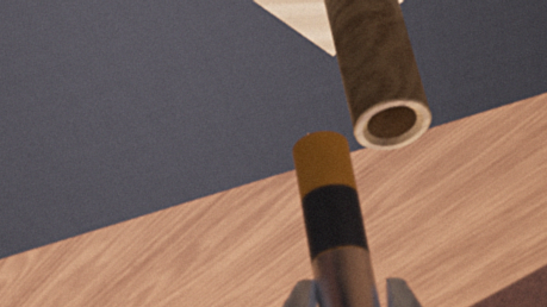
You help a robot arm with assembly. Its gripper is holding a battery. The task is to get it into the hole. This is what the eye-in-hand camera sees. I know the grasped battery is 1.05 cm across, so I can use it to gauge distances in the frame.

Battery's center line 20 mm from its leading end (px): (337, 240)
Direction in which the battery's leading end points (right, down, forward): [-0.16, -0.91, 0.37]
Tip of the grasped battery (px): (320, 146)
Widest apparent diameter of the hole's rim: 52 px
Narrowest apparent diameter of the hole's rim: 31 px
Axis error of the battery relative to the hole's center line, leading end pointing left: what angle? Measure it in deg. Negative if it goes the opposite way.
-1.3
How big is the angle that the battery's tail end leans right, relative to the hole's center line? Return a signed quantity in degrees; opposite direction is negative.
-1.3
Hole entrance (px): (393, 126)
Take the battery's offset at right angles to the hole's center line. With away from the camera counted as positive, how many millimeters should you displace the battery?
23.8 mm
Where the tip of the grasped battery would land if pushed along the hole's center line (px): (304, 71)
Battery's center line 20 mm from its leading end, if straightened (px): (339, 238)
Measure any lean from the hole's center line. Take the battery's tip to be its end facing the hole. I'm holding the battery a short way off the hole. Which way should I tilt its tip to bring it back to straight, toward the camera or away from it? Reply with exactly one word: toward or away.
away
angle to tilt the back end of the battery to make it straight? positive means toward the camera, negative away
+1.6°
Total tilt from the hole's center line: 2.1°
